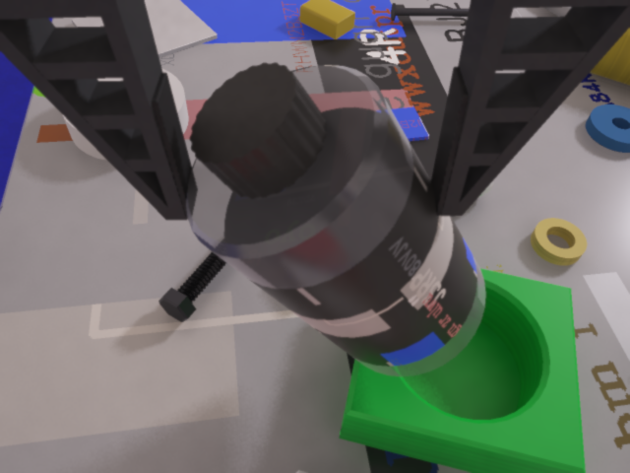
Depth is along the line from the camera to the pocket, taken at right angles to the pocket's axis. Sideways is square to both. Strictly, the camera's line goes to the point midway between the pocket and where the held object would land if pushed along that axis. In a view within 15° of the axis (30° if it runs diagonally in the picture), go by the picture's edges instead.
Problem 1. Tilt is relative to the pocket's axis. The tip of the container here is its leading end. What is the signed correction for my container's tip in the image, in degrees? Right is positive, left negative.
-24.6°

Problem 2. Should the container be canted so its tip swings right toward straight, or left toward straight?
Left

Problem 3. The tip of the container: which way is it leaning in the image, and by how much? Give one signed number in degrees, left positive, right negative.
-24.6°

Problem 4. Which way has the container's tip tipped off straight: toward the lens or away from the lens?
Away from the lens, by 20.8°.

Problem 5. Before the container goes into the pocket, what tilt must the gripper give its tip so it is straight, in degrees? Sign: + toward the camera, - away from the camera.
+20.8°

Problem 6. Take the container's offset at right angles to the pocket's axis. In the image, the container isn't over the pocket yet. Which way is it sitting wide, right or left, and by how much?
Left, 21.9 mm

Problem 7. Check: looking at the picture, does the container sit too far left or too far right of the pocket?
Too far left

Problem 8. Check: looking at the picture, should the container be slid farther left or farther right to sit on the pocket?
Farther right
